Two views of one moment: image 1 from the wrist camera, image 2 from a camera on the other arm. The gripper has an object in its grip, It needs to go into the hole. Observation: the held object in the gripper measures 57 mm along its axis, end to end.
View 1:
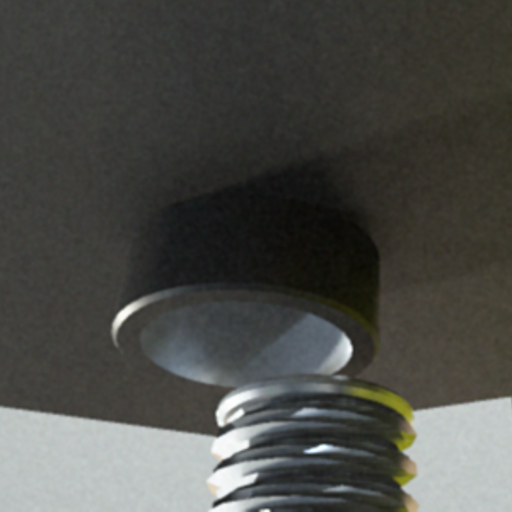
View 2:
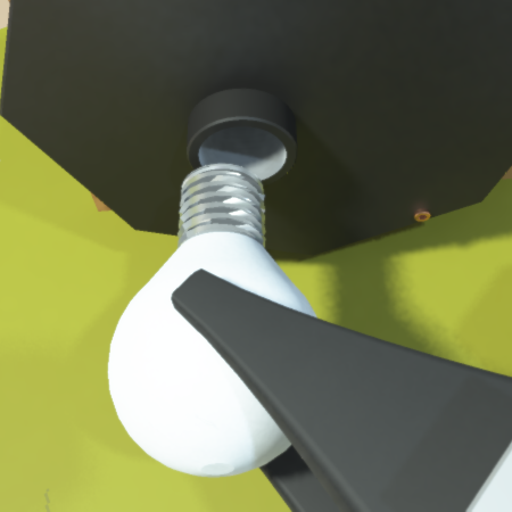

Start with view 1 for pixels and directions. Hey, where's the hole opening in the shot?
(246, 348)

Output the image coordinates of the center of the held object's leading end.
(316, 408)

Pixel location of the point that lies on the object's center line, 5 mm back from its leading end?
(313, 472)

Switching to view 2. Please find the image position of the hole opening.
(242, 155)

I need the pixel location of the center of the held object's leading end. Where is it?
(222, 187)

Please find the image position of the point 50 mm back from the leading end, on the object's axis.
(218, 426)

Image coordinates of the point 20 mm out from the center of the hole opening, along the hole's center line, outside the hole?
(243, 238)

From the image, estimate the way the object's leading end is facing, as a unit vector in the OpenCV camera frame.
[-0.08, -0.77, 0.63]

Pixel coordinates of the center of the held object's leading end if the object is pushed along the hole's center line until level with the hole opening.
(223, 175)

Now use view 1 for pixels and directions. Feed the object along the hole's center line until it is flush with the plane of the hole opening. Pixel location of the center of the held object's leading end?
(317, 370)

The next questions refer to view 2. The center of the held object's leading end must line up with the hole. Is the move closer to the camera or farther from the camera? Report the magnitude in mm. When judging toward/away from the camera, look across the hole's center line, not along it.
Closer, 6.2 mm

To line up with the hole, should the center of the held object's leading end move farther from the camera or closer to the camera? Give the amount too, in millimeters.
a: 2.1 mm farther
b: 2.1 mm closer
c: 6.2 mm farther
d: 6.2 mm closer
d

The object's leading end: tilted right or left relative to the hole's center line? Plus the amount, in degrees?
0°

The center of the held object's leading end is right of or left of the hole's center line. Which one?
Left

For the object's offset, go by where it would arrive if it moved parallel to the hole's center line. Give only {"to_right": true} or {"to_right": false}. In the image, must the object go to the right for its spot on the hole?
{"to_right": true}
